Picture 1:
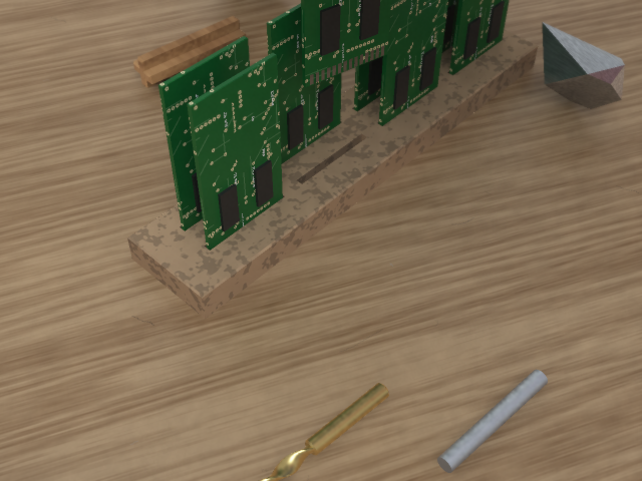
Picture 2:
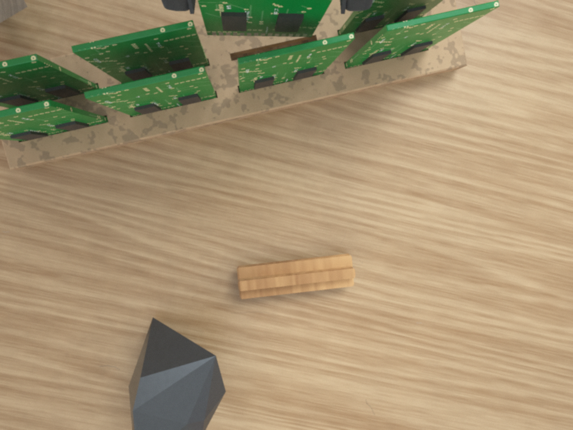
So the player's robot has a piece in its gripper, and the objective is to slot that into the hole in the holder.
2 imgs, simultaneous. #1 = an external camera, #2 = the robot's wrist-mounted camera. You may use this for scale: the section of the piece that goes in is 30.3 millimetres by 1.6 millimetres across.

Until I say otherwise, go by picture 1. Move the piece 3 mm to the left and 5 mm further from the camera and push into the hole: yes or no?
No. That move goes the wrong way. Twist the piece 13 degrees anticlockwise, as seen from its top. Move the piece 3 mm to the left and 5 mm nearer to the camera. Then slide it straight in.
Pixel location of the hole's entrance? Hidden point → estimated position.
(332, 158)
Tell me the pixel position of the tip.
(345, 69)
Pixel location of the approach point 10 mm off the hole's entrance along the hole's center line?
(333, 134)
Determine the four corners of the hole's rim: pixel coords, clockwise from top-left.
(296, 180), (361, 133), (367, 137), (302, 184)
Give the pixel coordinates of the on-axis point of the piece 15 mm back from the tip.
(346, 27)
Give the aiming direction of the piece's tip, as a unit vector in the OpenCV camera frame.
[0.00, 0.68, 0.74]
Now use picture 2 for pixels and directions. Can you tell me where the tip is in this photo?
(259, 33)
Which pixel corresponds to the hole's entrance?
(273, 47)
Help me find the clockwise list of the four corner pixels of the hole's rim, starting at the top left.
(229, 53), (316, 34), (317, 41), (231, 60)
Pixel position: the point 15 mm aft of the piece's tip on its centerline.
(261, 19)
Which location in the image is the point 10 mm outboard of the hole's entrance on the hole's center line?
(275, 41)
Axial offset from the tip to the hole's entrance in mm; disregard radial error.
31 mm
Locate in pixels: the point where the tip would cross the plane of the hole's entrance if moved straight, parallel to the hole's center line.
(256, 54)
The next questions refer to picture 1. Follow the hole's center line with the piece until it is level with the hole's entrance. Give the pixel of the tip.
(343, 147)
